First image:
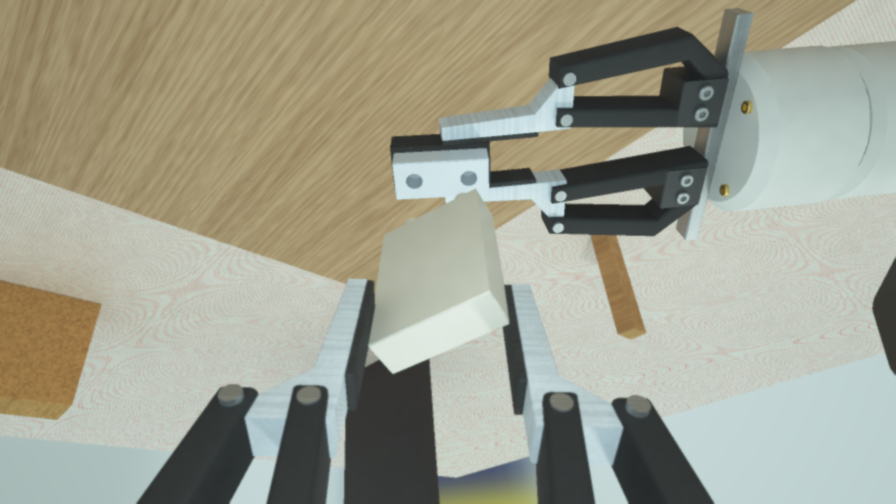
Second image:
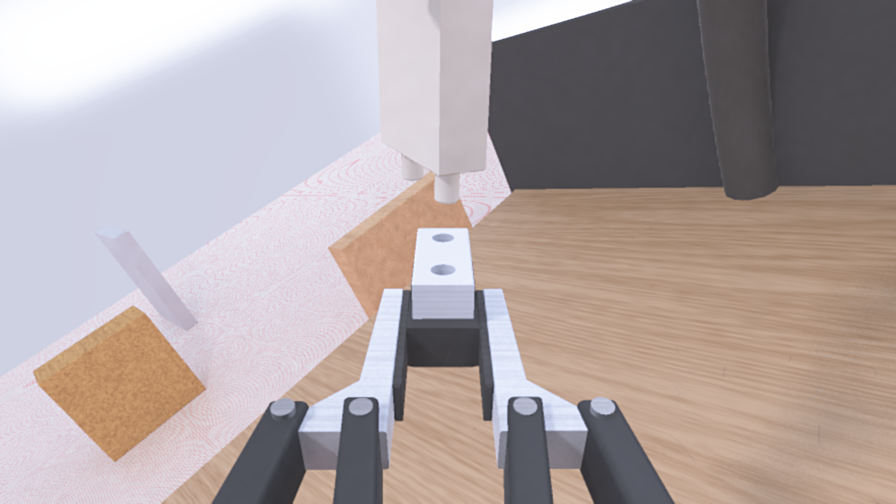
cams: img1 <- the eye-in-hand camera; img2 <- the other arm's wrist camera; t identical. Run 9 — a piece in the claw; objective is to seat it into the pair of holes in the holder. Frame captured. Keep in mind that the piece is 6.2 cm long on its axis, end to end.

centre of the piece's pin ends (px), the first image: (437, 212)
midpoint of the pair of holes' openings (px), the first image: (441, 180)
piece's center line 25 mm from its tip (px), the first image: (437, 252)
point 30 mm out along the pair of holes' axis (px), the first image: (442, 222)
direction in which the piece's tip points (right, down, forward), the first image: [-0.02, -0.56, 0.83]
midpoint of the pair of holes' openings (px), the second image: (443, 252)
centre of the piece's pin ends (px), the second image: (428, 188)
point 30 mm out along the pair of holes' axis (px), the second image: (443, 139)
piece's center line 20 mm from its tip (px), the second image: (428, 108)
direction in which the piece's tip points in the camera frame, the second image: [-0.02, 0.91, 0.41]
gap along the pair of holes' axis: 17.0 mm
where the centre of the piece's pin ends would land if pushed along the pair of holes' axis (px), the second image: (429, 250)
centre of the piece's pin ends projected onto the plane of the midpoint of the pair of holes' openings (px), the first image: (437, 188)
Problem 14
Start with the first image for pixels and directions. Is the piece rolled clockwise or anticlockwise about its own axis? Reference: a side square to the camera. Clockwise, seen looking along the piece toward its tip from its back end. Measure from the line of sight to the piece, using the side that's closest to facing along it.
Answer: anticlockwise
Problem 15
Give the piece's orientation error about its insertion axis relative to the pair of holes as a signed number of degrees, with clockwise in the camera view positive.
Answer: -27°
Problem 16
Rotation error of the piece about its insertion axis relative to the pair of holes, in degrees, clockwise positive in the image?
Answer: -27
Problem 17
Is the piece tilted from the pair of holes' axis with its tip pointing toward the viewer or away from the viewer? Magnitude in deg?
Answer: 1° away
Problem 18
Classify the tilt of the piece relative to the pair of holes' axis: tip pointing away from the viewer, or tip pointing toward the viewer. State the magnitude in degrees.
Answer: 1° away
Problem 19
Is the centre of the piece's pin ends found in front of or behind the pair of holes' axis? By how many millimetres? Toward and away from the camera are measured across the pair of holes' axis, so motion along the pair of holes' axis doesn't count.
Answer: 3.7 mm behind
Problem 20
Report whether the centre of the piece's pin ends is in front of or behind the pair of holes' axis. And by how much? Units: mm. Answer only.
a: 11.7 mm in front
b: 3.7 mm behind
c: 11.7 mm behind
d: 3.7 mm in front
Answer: b
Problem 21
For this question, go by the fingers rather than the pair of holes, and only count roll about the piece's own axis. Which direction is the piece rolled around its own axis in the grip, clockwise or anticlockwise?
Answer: anticlockwise
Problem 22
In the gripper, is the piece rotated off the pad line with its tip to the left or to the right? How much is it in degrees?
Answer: 1° left
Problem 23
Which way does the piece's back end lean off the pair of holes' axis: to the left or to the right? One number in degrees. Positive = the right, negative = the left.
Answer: 0
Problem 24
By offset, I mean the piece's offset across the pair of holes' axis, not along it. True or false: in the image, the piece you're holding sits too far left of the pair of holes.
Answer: True
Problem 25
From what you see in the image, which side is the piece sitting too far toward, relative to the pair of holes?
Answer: The left
